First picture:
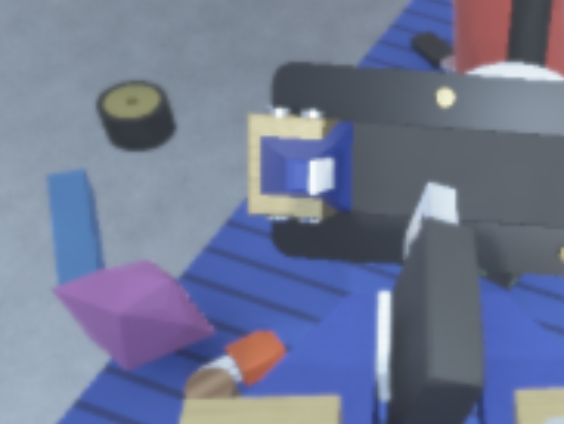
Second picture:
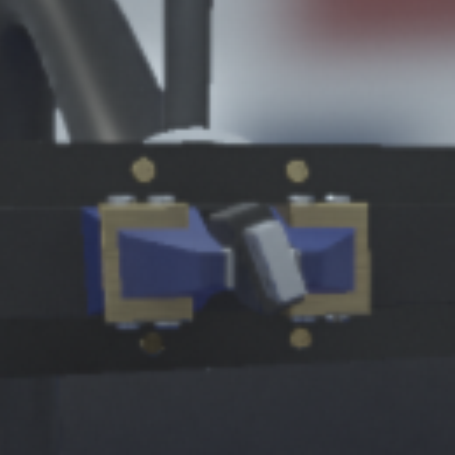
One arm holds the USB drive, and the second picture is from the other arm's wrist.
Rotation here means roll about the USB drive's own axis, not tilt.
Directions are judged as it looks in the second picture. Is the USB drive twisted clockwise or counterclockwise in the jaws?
Counterclockwise
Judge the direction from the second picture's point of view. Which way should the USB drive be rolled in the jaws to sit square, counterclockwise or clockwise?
Clockwise
